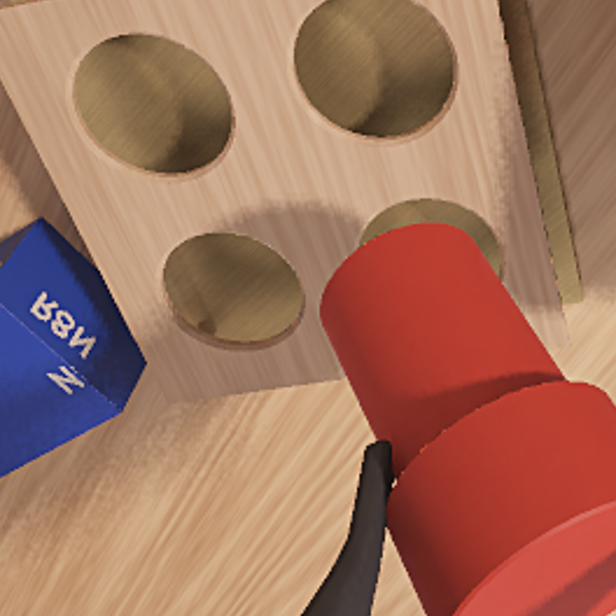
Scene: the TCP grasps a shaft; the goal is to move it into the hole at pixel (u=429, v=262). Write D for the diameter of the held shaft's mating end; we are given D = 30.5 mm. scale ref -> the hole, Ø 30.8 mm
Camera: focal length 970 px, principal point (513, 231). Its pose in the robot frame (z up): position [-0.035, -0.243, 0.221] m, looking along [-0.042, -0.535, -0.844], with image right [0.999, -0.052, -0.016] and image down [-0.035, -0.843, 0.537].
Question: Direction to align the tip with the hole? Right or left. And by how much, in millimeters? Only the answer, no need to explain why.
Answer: 5.2 mm right

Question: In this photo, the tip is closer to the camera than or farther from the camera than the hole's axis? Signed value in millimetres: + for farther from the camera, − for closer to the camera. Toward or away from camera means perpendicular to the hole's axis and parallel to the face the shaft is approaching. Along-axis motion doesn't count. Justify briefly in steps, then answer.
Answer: Tip at (398, 281), hole at (429, 262)
Gap along the axis ≈ 30.5 mm
Pushed straight in, it lands at (415, 194)
Its miss has a component of 64.5 px closer to the camera
Scale that way ≈ 4.02 px/mm
Offset = 64.5 / 4.02 = 16.0 mm
Final answer: -16.0

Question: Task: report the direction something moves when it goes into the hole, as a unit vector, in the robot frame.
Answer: [0.00, 0.00, -1.00]

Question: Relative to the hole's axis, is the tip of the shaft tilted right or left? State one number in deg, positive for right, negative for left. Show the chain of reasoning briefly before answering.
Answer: Tip at (398, 281)
50 mm back along its center line: (528, 512)
If it were straight, that would be at (355, 498)
The difference has a component of 177.7 px right
At about 7.13 px/mm, that's 177.7 / 7.13 = 24.9 mm
Its tail end leans asin(24.9 / 50) = 30° that way, so its tip points left
Final answer: -30

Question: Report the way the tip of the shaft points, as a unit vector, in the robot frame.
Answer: [-0.46, 0.23, -0.86]

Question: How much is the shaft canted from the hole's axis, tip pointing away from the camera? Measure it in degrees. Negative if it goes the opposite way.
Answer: -7

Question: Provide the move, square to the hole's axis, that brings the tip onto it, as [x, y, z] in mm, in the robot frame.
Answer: [1.1, -16.9, 0.0]

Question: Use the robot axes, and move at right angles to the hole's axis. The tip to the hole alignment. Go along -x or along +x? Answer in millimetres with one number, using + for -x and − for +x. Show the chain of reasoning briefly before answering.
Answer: Move right ≈ 5.2 mm, along [0.97, -0.25, 0.00]
Move farther from the camera ≈ 16.1 mm, along [-0.25, -0.97, 0.00]
x: 5.2 × 0.97 + 16.1 × -0.25 = 1.0 mm
Final answer: -1.0
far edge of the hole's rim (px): (419, 318)
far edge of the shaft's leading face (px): (385, 333)
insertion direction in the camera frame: [0.02, -0.54, 0.84]
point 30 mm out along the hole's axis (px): (415, 353)
